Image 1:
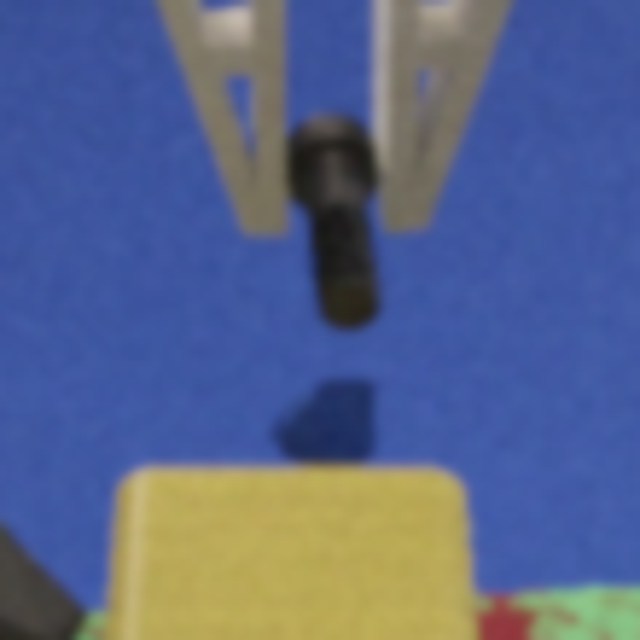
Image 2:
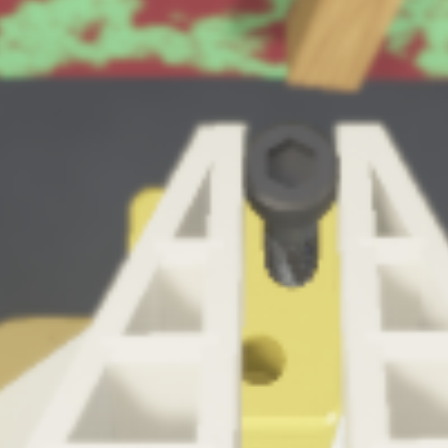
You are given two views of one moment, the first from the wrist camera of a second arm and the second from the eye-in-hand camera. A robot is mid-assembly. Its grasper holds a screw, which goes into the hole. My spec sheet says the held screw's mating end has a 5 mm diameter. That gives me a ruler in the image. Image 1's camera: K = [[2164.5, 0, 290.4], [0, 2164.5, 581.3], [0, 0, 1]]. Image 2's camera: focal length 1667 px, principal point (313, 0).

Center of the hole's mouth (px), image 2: (259, 359)
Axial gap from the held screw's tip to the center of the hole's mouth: 24.8 mm
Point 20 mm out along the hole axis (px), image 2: (268, 287)
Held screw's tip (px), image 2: (291, 263)
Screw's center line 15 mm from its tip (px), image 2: (291, 192)
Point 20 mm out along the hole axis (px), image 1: (324, 344)
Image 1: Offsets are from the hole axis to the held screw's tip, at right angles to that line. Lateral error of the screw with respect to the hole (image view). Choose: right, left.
Right
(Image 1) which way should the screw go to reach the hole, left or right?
left
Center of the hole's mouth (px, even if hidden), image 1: (328, 537)
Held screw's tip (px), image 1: (349, 307)
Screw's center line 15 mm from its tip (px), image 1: (334, 190)
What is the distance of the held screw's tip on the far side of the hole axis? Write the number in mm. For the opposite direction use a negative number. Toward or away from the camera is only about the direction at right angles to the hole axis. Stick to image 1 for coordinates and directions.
0.5
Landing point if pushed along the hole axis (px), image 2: (277, 356)
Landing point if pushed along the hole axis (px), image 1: (357, 541)
